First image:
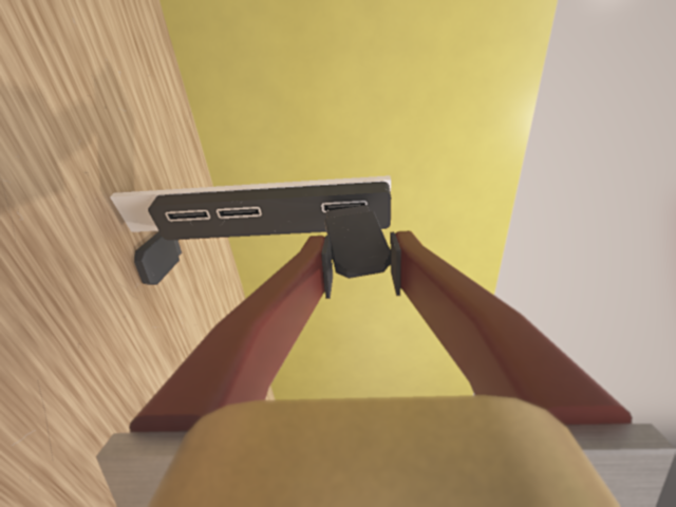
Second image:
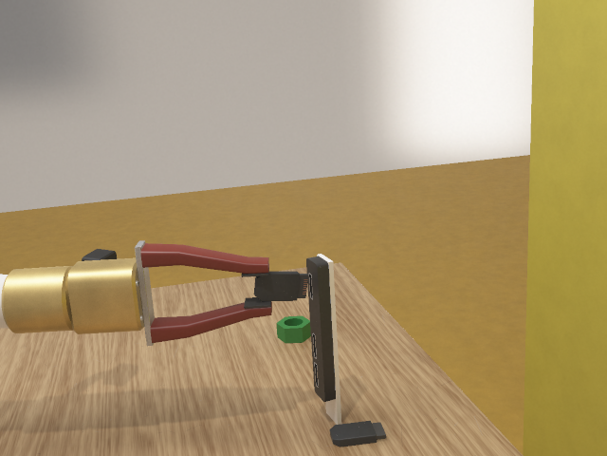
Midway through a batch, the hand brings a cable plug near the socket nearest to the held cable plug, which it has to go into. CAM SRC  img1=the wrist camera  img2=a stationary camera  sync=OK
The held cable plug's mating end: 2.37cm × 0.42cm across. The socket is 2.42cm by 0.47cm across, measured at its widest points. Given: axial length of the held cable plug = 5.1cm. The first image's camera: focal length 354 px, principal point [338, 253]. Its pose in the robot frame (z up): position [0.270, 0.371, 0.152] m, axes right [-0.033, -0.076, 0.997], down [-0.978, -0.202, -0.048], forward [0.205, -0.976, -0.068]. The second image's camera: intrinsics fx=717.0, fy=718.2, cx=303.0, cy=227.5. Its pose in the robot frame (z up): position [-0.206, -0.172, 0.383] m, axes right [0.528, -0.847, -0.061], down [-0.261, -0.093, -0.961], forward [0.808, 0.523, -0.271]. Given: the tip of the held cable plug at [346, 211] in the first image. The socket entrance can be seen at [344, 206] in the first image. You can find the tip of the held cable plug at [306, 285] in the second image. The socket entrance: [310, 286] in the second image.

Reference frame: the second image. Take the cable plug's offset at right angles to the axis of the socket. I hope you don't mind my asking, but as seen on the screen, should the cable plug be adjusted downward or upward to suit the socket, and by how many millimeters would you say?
Downward, 1.3 mm
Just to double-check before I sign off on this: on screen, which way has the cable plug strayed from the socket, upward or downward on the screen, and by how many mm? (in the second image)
Upward, 1.3 mm
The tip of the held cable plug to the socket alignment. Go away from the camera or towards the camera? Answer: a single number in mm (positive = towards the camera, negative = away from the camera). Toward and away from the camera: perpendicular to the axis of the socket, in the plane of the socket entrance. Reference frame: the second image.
-0.4
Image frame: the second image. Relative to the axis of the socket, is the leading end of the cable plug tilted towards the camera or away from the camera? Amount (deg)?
away, 1.9°
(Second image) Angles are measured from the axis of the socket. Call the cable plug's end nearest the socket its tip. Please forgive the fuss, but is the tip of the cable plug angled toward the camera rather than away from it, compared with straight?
No
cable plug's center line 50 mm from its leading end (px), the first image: [365, 269]
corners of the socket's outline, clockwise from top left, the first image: [323, 204], [365, 202], [365, 208], [324, 211]
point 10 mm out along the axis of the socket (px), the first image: [344, 217]
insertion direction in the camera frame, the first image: [0.02, -0.68, 0.73]
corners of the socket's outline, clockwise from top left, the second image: [309, 273], [311, 275], [312, 298], [310, 297]
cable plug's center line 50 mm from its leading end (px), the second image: [256, 286]
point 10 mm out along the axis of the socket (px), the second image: [301, 288]
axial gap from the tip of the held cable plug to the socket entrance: 4.5 mm
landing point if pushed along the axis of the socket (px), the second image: [310, 285]
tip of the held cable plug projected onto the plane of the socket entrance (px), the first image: [346, 206]
